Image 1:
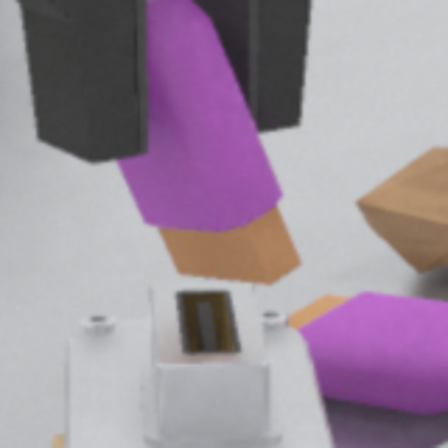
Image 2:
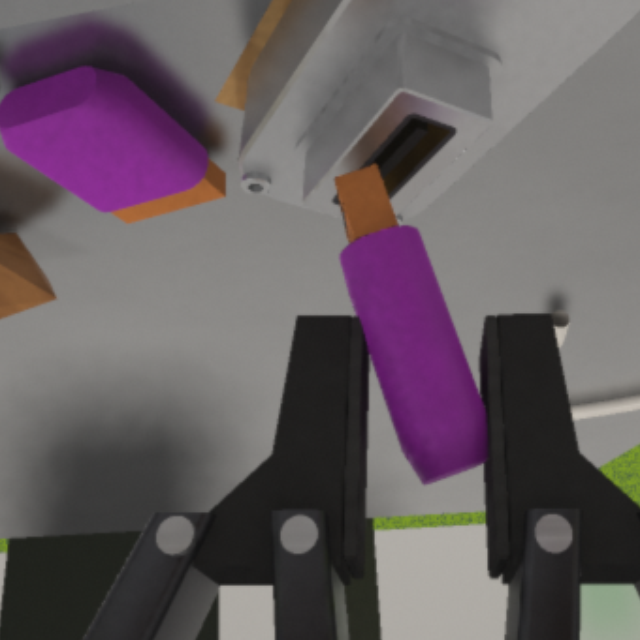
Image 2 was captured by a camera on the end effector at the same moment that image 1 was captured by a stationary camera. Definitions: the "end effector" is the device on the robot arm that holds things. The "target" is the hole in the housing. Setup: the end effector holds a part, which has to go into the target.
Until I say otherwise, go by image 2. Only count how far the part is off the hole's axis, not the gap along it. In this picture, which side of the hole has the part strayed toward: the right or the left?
It has strayed toward the left.

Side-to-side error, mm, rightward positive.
-5 mm

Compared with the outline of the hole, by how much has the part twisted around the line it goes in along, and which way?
Anticlockwise, 31°.

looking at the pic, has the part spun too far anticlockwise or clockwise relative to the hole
anticlockwise

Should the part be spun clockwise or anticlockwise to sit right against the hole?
clockwise

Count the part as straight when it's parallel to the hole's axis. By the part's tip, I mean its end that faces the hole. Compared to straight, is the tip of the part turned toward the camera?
Yes

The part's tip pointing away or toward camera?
toward

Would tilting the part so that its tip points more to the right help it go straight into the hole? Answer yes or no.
yes

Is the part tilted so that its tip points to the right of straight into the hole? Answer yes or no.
no

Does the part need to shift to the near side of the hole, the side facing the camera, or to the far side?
far

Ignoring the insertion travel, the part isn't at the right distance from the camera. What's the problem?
It's too close to the camera.

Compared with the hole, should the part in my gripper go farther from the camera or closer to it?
It should go farther from the camera.
